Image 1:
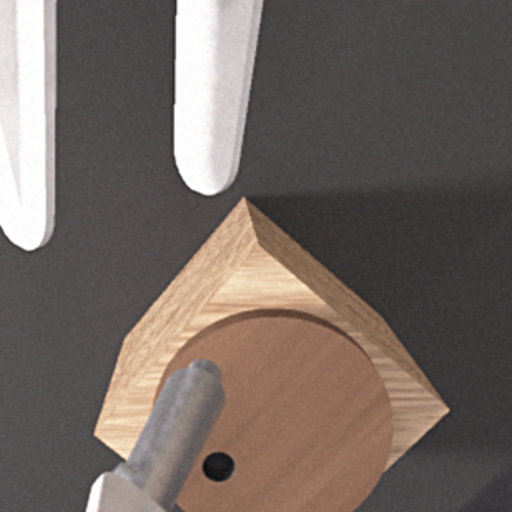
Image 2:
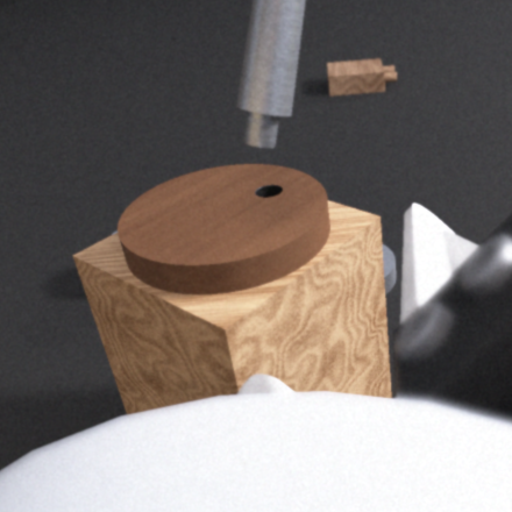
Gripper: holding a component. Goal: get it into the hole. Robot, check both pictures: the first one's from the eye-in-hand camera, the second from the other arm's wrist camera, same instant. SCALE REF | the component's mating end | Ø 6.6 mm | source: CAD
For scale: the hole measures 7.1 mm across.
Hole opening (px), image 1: (218, 467)
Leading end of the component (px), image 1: (205, 373)
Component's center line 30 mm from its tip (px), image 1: (156, 470)
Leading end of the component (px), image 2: (259, 145)
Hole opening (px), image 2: (269, 191)
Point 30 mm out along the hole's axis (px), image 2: (251, 80)
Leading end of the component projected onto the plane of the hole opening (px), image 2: (275, 248)
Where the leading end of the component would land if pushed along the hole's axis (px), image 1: (205, 337)

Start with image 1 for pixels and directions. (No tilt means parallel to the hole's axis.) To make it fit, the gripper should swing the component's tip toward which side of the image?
Left

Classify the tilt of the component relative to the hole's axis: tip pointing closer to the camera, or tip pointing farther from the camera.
Closer

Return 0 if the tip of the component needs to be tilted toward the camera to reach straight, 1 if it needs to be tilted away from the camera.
1

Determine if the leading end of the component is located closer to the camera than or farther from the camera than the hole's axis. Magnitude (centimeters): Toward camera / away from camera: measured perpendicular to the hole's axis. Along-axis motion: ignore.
Closer, 2.98 cm

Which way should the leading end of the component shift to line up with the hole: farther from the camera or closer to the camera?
Farther

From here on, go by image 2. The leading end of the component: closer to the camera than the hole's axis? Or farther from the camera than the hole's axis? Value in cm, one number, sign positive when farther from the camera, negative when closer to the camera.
-2.99

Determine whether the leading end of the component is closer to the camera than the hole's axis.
Yes
